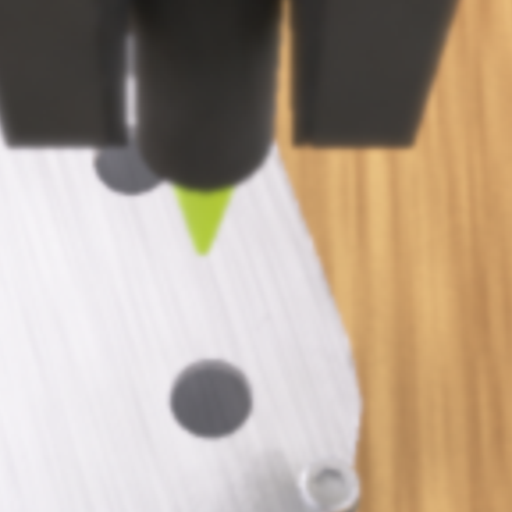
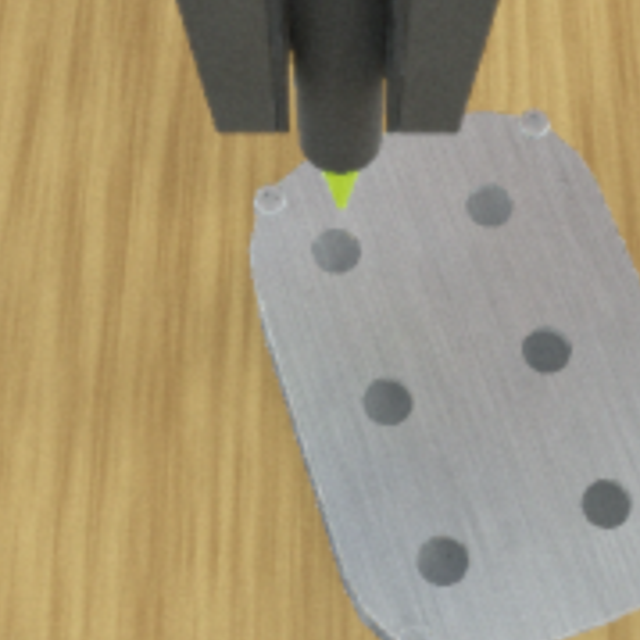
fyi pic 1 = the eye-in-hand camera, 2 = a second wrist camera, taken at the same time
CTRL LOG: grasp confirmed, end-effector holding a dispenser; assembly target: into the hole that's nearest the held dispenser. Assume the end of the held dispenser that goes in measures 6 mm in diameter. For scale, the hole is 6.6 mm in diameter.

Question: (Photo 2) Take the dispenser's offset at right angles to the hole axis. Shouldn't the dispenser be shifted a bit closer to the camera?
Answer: No
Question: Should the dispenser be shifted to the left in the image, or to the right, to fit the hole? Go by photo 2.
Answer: It should be shifted to the left.
